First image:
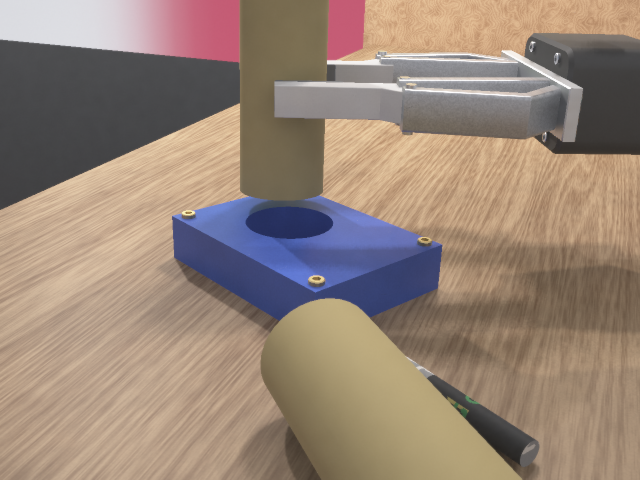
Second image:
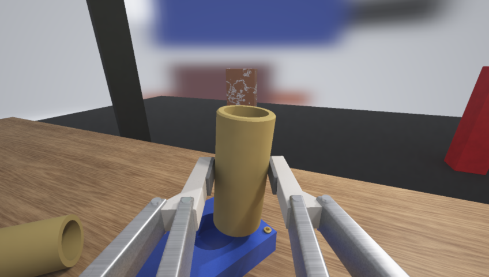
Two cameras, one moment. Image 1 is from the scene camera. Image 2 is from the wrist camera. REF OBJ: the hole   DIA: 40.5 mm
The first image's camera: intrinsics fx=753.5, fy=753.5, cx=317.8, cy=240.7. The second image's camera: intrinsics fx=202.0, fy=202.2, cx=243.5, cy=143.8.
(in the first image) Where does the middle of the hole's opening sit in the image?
(289, 221)
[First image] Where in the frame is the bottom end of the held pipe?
(281, 190)
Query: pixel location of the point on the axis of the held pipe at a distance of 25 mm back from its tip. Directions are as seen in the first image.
(282, 138)
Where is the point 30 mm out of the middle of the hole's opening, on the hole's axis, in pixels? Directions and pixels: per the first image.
(290, 159)
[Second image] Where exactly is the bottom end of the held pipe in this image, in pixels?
(237, 217)
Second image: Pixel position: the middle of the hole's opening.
(213, 229)
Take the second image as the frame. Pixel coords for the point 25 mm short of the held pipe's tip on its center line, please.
(239, 193)
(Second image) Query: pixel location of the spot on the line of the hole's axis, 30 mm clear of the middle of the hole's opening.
(211, 200)
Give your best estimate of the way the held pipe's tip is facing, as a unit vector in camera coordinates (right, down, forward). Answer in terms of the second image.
[-0.08, 0.92, 0.38]
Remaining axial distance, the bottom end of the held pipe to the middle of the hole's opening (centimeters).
0.87 cm
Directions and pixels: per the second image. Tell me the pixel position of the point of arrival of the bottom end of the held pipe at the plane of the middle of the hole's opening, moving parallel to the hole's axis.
(237, 225)
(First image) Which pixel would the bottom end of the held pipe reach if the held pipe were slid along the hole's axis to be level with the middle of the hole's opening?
(281, 206)
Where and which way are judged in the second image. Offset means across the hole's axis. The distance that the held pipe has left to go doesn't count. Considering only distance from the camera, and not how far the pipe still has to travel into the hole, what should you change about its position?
Move it closer to the camera
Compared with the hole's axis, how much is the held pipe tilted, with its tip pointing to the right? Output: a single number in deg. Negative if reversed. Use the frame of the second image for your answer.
-5
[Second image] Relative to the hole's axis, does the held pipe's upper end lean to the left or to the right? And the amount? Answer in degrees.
right, 5 deg
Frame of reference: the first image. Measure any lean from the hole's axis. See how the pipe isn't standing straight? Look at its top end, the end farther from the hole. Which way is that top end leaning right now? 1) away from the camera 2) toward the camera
1
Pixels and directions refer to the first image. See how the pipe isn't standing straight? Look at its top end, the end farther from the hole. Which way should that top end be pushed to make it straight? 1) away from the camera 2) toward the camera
2
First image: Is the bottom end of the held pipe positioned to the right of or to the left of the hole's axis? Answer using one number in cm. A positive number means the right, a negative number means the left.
-0.39
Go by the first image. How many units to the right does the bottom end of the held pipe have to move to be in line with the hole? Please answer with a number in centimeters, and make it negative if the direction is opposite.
0.39
